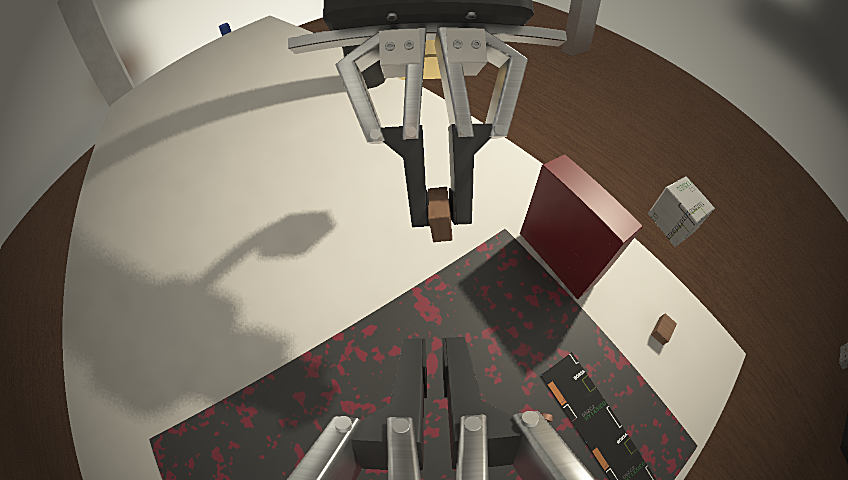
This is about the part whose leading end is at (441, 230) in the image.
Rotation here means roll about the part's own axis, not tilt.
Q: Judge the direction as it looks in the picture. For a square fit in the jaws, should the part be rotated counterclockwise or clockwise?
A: Clockwise

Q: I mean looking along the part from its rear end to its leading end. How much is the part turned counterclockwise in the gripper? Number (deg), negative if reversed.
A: -7

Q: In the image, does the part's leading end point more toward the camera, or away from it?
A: Toward
